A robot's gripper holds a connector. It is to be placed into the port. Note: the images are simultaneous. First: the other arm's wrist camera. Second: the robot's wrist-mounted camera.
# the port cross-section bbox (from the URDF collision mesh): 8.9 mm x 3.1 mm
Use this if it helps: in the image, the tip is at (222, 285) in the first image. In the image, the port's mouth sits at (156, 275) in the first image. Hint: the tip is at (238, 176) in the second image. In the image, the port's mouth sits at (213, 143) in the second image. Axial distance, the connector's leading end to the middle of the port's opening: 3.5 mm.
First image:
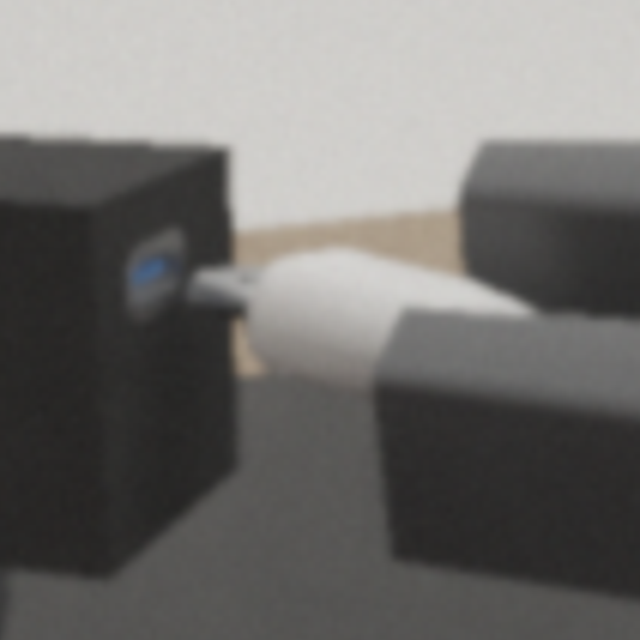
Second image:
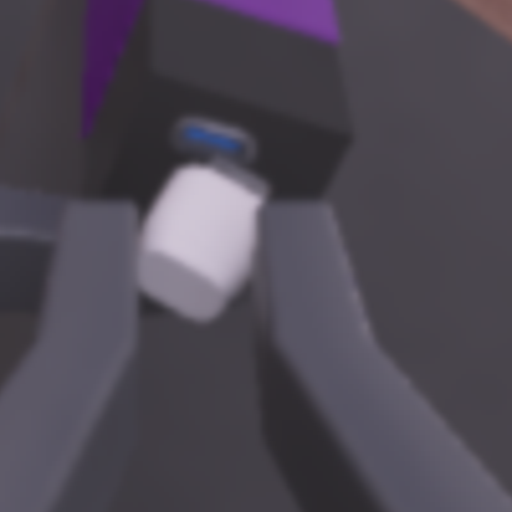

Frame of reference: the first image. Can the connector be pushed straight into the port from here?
Not yet. Swing the connector's rear end 9.2° toward the top of the picture and 17.1° to the far side, pivoting on its tip. Turn it 3.5° counterclockwise, as seen from its rear end. Shift the connector 4 mm to the near side. Then guide it straight in.
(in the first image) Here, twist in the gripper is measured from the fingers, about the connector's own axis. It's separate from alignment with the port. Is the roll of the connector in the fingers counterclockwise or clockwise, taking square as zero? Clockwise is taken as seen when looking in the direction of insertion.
clockwise
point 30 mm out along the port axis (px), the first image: (577, 304)
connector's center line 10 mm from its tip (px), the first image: (334, 316)
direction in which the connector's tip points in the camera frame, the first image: [-0.81, -0.30, 0.51]
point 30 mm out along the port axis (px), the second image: (225, 293)
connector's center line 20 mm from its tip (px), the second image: (189, 265)
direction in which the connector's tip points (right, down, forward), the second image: [0.33, -0.56, 0.76]
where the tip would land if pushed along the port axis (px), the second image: (237, 160)
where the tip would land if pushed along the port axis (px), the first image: (176, 282)
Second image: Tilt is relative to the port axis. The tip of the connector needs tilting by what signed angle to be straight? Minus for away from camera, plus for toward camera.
+3.9°
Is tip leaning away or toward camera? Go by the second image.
away
